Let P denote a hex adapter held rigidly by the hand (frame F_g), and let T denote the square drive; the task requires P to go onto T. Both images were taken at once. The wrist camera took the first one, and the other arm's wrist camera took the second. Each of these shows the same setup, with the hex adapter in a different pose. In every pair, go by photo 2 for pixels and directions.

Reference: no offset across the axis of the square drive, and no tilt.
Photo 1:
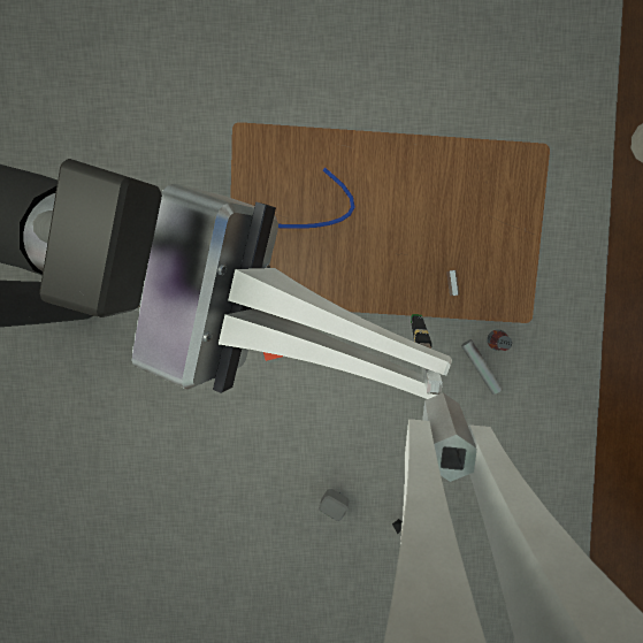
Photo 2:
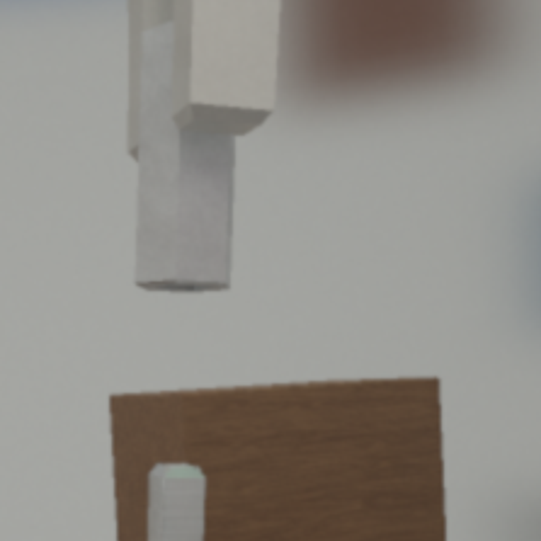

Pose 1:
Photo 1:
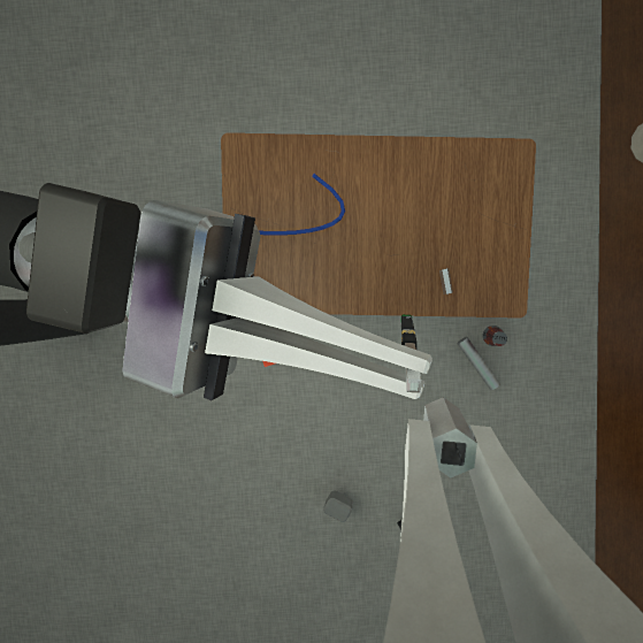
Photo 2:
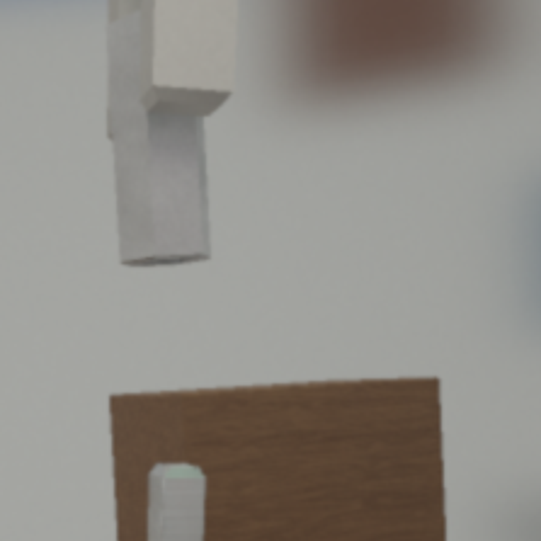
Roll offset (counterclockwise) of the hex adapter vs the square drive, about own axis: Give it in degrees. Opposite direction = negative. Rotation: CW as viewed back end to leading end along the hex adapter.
-3

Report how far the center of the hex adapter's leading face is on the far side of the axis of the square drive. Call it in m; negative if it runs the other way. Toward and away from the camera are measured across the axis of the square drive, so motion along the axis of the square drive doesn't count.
+0.0086
